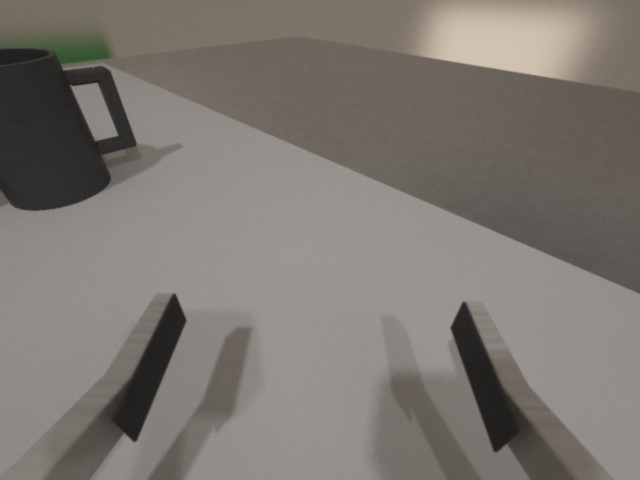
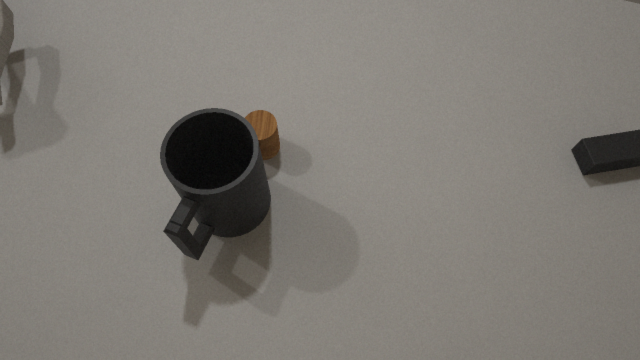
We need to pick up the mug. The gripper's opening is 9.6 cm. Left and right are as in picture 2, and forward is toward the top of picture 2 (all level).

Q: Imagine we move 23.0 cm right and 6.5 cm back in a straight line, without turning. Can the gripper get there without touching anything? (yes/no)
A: no
